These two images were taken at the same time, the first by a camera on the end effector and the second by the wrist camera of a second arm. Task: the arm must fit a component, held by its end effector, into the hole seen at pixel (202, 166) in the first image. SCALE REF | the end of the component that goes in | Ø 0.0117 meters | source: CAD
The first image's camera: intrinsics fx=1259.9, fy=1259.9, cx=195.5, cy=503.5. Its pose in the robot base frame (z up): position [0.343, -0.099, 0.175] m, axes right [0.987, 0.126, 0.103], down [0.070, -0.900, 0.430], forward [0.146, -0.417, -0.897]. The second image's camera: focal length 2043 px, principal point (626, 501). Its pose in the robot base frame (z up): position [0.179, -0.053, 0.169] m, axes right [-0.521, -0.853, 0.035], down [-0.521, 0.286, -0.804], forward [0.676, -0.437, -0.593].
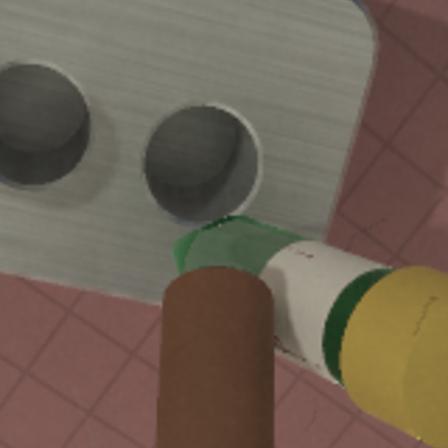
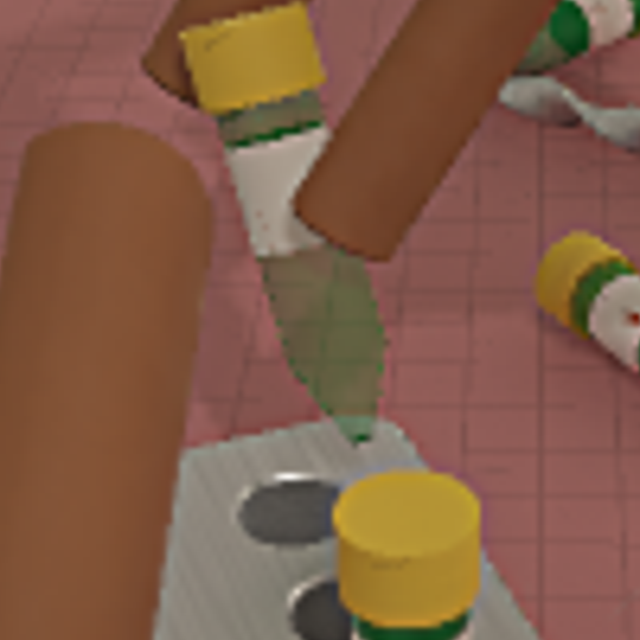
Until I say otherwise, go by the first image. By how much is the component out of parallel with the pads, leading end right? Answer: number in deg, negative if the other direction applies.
-33

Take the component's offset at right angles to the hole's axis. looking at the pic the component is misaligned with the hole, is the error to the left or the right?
to the left

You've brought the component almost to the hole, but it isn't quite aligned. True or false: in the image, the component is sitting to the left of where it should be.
True

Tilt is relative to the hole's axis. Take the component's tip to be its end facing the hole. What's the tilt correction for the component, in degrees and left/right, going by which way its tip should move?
24° right

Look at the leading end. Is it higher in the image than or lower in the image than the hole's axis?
lower

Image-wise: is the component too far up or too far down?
Too far down

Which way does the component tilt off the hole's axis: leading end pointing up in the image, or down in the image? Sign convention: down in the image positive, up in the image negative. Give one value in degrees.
1

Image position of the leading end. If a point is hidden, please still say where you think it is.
(183, 249)

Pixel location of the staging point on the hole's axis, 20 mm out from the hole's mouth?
(222, 202)

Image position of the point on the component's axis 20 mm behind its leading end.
(277, 289)

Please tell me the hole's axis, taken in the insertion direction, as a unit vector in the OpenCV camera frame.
[-0.10, -0.43, 0.90]

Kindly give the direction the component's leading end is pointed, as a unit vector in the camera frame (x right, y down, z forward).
[-0.49, -0.37, 0.79]

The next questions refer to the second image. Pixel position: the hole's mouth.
(295, 508)

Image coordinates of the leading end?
(362, 439)

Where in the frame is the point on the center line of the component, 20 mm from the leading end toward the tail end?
(315, 275)

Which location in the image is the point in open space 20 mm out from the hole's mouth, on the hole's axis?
(284, 366)

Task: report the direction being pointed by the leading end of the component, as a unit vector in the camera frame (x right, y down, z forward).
[0.23, 0.93, 0.30]

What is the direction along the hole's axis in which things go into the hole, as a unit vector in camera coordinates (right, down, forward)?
[-0.03, 0.80, 0.59]

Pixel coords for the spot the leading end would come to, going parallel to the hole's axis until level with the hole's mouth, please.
(365, 498)

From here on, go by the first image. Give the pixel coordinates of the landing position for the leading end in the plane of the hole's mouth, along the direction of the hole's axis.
(176, 231)
